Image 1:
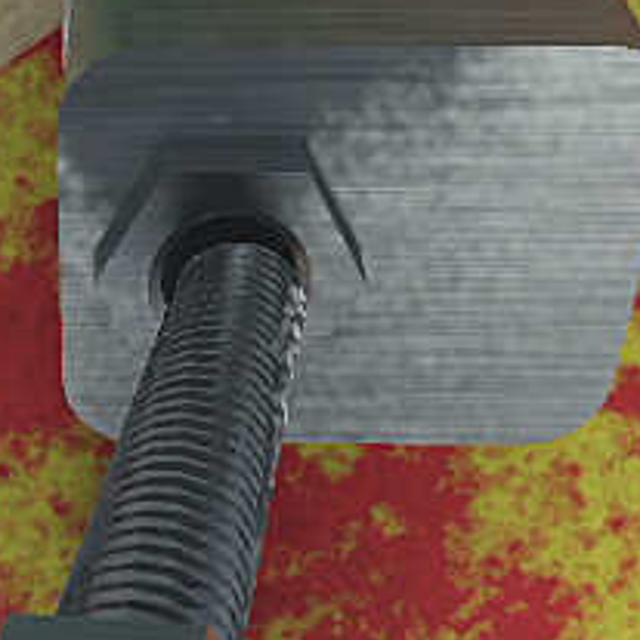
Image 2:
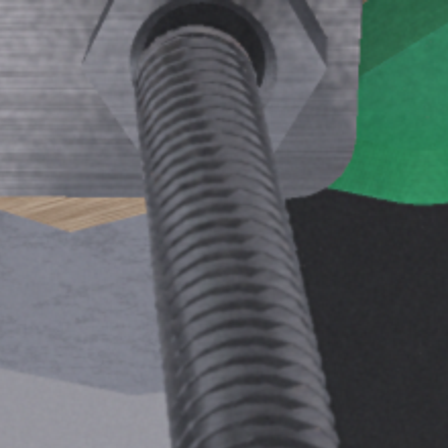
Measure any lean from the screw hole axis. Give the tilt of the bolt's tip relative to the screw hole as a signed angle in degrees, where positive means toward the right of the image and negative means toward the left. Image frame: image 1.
+8.2°

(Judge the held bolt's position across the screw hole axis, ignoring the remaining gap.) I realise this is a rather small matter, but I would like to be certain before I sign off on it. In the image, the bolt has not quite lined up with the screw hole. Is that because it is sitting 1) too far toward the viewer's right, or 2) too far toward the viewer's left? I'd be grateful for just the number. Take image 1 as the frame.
1

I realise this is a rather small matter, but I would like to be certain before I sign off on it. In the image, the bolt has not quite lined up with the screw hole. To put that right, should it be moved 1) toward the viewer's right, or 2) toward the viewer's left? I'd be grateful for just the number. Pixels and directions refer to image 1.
2

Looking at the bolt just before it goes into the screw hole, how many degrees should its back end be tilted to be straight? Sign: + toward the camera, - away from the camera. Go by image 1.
-6.0°

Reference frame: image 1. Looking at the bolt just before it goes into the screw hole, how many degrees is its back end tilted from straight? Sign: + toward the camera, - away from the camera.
+6.0°

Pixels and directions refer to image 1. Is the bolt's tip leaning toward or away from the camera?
It's leaning away from the camera.
